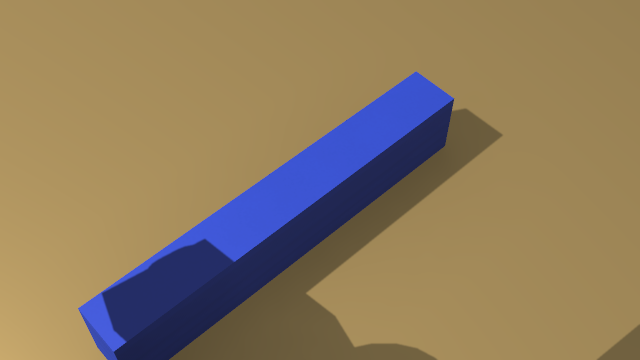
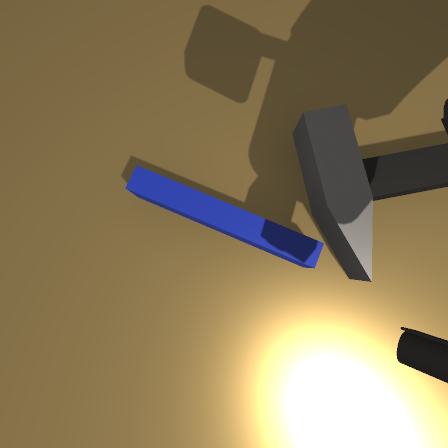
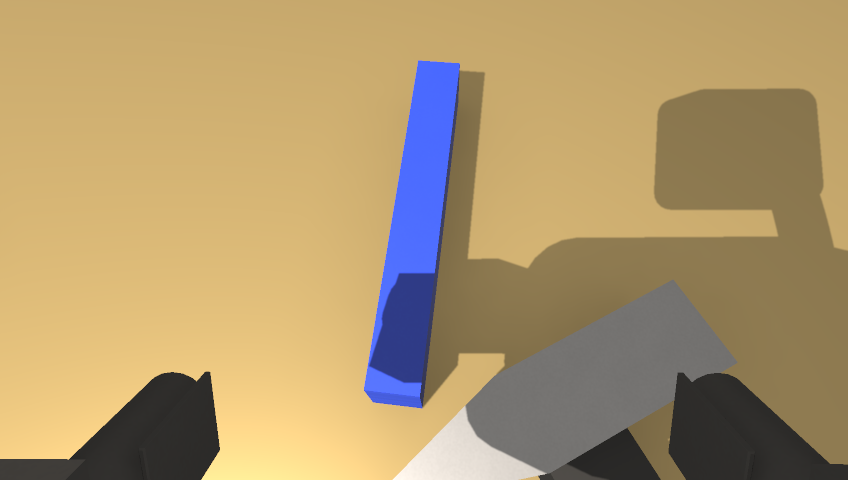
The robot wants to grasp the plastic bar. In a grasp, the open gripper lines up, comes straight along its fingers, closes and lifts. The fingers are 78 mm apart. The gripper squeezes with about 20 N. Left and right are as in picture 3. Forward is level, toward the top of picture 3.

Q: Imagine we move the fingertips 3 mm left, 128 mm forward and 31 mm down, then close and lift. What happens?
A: The fingers miss it, and close on air.
